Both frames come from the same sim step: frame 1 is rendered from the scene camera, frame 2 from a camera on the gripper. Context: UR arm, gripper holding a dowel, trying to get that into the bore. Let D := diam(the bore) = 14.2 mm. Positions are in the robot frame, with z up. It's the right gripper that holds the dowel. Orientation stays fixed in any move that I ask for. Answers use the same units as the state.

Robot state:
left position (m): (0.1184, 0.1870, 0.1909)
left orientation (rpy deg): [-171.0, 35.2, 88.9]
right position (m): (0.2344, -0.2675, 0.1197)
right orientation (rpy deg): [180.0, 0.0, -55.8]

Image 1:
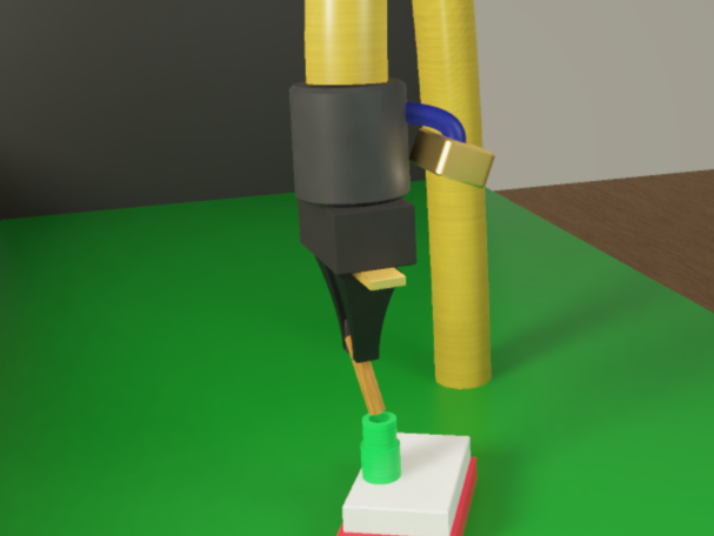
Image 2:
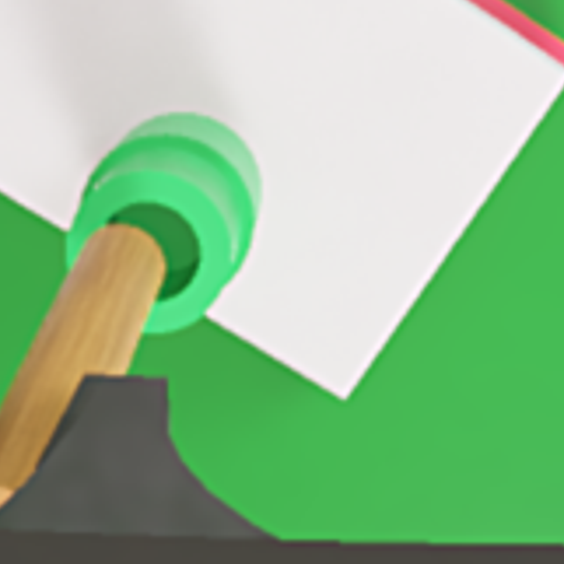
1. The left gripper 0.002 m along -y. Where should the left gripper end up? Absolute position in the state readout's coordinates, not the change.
(0.1184, 0.1850, 0.1909)
